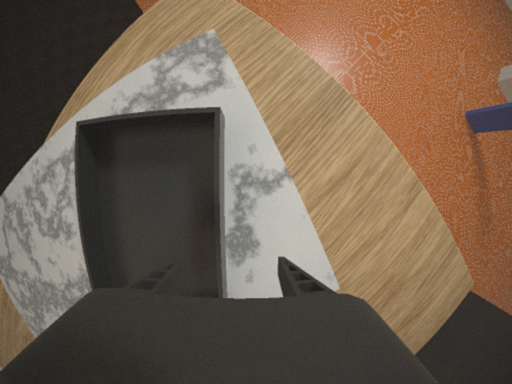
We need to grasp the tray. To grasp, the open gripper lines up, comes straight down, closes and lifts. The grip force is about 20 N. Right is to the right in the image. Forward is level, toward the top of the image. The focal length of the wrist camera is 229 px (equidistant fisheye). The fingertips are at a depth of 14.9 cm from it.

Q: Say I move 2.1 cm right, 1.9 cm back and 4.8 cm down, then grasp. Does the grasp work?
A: No.

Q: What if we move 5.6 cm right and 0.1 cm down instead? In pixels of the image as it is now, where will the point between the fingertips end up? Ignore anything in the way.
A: [312, 263]

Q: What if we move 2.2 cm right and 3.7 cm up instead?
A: [270, 294]

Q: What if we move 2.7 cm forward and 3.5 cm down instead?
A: [233, 216]

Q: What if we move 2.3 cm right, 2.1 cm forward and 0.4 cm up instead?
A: [267, 238]

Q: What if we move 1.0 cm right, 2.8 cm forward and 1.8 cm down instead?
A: [246, 219]

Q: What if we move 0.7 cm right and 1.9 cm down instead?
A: [242, 255]

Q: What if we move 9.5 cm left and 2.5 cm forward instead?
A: [105, 227]

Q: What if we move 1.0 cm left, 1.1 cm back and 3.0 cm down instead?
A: [222, 263]
